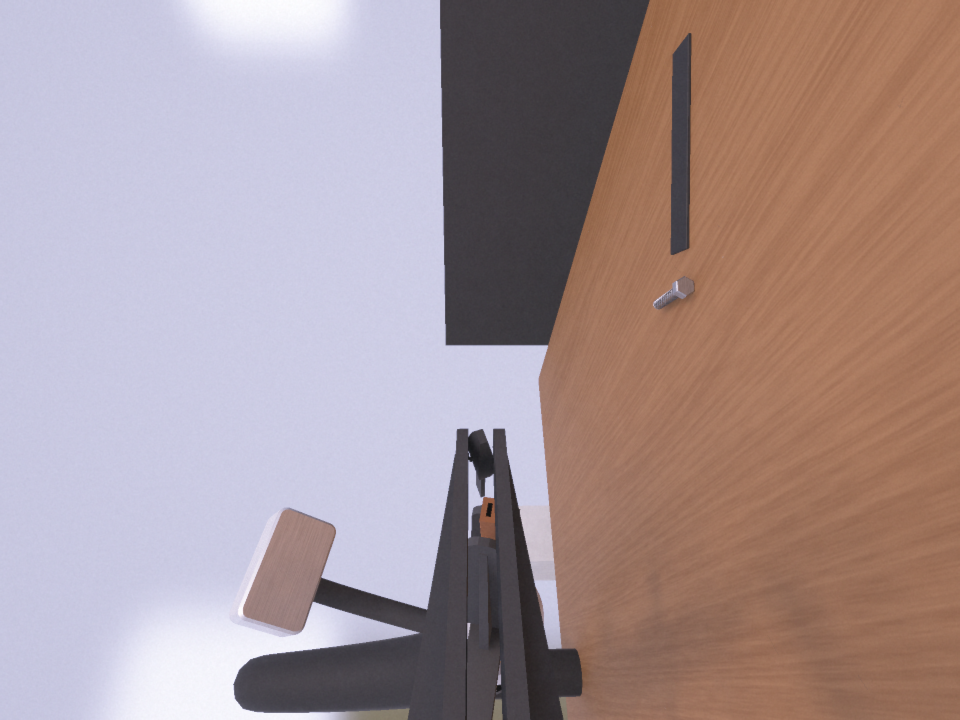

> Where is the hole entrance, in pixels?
(489,509)
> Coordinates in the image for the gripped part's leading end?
(480,491)
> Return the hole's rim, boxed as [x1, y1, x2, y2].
[485, 502, 493, 517]
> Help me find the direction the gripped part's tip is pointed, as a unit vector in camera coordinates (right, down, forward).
[-0.01, 0.58, 0.82]
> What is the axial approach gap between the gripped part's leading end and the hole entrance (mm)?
11.8 mm
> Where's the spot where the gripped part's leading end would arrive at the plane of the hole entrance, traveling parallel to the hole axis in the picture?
(481,505)
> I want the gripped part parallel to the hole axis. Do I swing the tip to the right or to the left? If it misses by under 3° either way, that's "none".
none
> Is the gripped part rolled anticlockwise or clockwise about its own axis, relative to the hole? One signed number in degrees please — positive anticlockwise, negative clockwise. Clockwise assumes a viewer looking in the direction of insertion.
28.7
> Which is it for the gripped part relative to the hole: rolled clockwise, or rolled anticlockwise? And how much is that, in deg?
Anticlockwise, 28.7°
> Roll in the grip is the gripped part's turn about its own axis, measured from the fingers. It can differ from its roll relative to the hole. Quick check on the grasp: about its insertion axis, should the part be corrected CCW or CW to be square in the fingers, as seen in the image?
CW
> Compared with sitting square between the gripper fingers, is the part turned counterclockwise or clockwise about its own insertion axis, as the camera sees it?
Counterclockwise
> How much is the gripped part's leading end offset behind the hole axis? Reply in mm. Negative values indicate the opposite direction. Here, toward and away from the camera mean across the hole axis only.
1.7
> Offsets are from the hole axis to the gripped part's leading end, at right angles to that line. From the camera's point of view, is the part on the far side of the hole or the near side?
The far side
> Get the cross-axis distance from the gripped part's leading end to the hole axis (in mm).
3.0 mm
